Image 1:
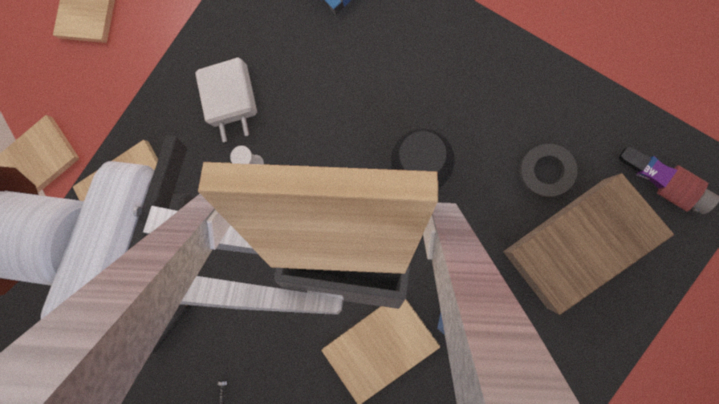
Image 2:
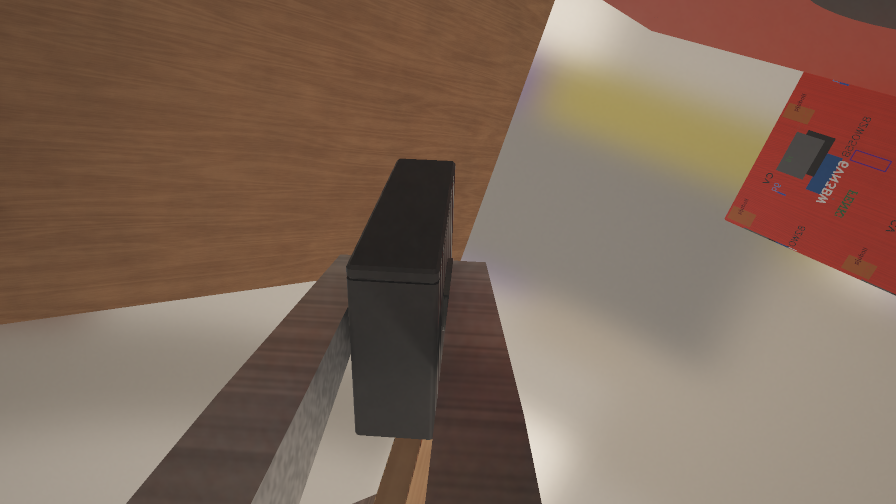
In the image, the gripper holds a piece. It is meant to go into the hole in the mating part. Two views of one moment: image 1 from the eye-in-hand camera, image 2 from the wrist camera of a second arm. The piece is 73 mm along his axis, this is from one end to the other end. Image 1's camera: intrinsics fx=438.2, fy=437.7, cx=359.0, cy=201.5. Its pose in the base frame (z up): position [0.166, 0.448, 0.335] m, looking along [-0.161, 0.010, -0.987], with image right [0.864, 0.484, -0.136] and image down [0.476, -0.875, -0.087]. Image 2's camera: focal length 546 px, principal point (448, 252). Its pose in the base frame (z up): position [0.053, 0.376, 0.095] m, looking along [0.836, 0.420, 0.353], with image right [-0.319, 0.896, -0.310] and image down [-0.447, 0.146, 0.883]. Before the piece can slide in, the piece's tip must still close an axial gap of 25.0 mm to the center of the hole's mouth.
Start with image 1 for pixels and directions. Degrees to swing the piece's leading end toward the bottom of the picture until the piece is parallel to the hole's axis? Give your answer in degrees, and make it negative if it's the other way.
0
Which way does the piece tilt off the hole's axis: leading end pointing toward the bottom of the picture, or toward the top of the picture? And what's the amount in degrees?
0°
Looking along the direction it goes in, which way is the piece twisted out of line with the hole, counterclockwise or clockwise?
It's twisted 6° counterclockwise out of line.
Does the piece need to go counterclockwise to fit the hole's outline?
No
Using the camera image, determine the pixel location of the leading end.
(338, 261)
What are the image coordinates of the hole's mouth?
(341, 273)
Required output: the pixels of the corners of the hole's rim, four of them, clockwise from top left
(285, 256), (401, 272), (399, 291), (281, 274)
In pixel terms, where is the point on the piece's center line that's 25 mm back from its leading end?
(333, 243)
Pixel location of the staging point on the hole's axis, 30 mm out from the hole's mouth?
(337, 257)
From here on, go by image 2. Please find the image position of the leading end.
(410, 431)
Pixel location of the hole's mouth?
(412, 344)
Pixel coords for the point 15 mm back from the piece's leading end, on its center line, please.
(410, 477)
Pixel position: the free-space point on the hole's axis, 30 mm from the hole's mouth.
(411, 447)
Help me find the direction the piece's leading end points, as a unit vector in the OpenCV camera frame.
[0.03, -0.90, -0.44]
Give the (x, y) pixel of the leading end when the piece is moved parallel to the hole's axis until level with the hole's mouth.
(410, 343)
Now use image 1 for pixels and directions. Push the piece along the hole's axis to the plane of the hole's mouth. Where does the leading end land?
(341, 274)
